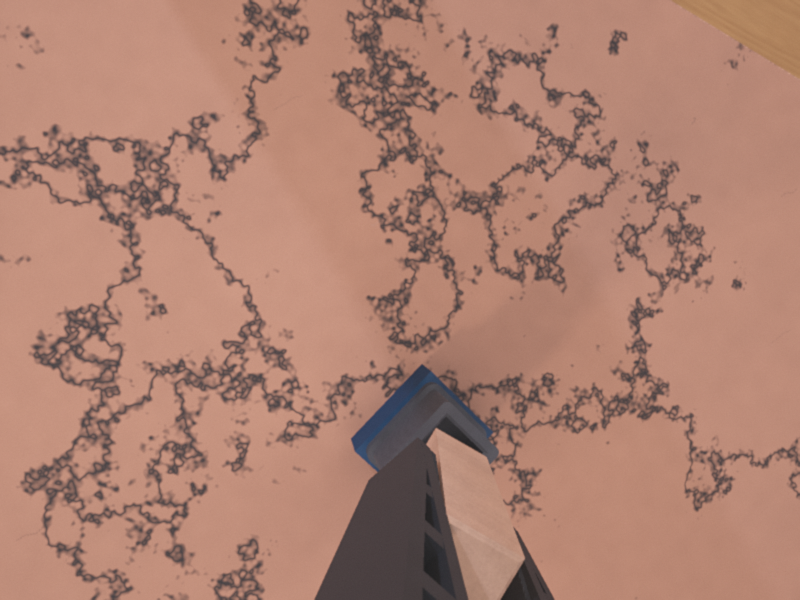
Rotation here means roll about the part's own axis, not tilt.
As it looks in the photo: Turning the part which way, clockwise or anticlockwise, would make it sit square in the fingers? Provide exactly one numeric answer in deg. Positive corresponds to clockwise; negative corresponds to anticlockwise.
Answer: 15.8
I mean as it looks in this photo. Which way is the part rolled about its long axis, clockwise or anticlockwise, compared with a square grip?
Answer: Anticlockwise
